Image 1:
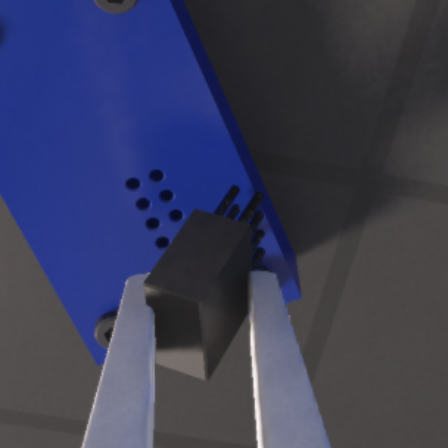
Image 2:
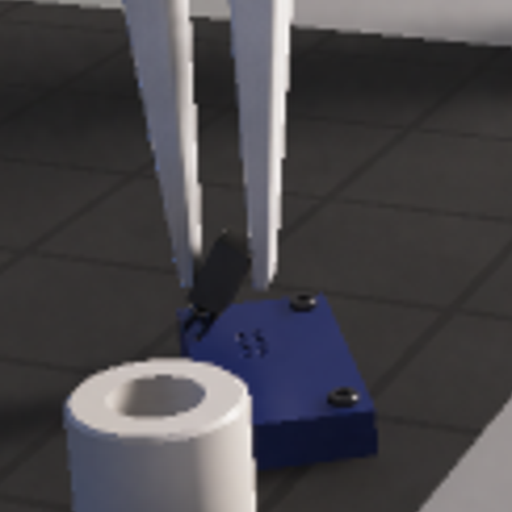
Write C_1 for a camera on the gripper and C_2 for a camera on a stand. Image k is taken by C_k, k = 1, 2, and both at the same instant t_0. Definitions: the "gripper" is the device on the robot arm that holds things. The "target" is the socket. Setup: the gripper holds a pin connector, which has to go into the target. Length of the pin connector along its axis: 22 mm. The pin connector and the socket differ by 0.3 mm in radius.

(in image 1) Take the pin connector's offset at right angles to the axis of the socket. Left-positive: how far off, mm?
-12.3 mm

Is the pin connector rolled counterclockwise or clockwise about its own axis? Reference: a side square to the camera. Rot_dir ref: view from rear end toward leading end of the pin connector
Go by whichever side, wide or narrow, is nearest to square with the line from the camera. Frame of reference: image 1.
counterclockwise

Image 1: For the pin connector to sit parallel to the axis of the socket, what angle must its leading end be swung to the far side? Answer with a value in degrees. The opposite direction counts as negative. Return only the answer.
11.7

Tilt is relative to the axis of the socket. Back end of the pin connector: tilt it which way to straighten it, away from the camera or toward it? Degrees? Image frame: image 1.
Toward the camera, 11.7°

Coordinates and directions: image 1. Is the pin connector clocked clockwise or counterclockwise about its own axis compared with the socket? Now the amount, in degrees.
clockwise, 20.8°

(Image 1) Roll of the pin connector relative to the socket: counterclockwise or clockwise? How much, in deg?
clockwise, 20.8°

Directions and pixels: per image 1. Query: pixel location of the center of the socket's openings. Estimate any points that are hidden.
(160, 210)

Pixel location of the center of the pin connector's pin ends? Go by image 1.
(248, 220)

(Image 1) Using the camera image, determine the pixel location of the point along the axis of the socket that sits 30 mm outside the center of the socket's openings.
(155, 346)

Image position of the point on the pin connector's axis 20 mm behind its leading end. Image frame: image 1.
(184, 320)

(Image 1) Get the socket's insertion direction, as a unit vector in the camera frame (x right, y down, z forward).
[-0.03, -0.48, 0.88]

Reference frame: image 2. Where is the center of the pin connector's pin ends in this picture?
(194, 330)

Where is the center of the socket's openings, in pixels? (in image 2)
(251, 343)

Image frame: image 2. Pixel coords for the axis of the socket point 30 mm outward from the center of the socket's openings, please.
(243, 213)

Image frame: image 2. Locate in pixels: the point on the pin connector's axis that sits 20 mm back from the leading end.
(235, 250)

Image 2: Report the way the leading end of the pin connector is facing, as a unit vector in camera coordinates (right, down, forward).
[-0.45, 0.86, 0.24]

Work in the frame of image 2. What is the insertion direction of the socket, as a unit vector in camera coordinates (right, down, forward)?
[0.02, 0.92, 0.40]

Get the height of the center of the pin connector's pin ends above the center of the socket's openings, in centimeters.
0.22 cm

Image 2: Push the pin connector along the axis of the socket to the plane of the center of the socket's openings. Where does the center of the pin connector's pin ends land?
(195, 340)

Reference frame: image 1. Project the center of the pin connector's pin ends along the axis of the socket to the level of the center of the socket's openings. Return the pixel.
(247, 211)

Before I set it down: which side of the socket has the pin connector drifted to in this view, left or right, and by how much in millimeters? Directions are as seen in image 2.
Left, 11.7 millimeters

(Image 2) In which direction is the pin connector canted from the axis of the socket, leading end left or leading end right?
left

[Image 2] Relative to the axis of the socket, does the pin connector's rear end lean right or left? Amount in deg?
right, 28.8°
